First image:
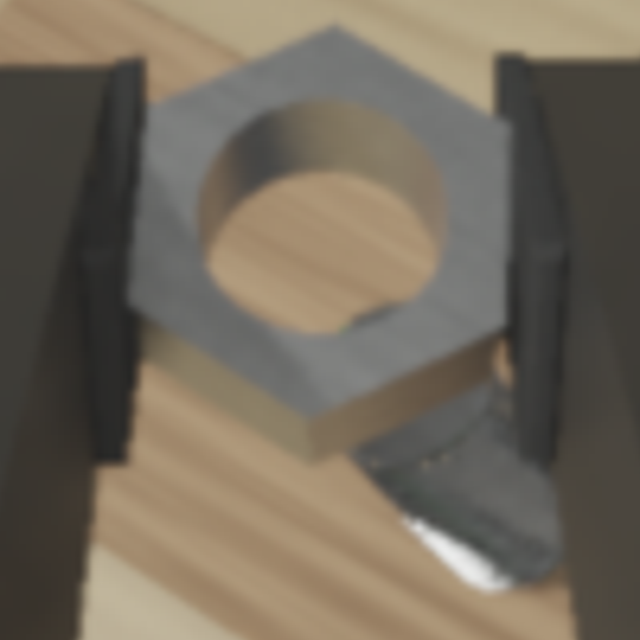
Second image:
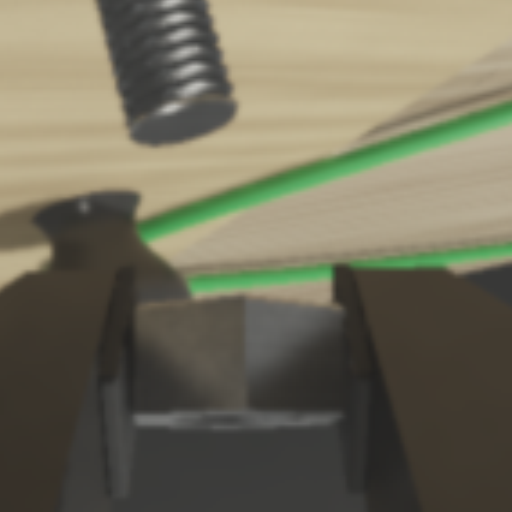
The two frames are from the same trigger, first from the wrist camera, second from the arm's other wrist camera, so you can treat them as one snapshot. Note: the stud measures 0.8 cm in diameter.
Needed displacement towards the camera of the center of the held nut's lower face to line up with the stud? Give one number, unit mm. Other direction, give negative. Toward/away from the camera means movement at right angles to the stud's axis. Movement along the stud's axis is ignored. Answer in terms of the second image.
0.2
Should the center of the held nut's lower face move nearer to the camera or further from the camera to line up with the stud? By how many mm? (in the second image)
0.2 mm nearer
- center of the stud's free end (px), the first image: [399, 381]
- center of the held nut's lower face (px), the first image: [323, 279]
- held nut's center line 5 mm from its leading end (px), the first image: [322, 232]
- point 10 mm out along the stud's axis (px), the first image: [344, 309]
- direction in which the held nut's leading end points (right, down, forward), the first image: [0.02, 0.50, 0.87]
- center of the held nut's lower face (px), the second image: [235, 314]
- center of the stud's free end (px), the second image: [184, 125]
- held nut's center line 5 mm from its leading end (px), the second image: [236, 392]
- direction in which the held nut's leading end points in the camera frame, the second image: [-0.01, -0.96, 0.28]
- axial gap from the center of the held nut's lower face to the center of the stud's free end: 13.2 mm
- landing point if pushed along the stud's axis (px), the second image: [185, 126]
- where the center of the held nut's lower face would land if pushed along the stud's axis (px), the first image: [398, 377]
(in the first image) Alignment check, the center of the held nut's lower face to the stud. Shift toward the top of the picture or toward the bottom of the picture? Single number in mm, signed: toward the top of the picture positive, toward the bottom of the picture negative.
-0.1
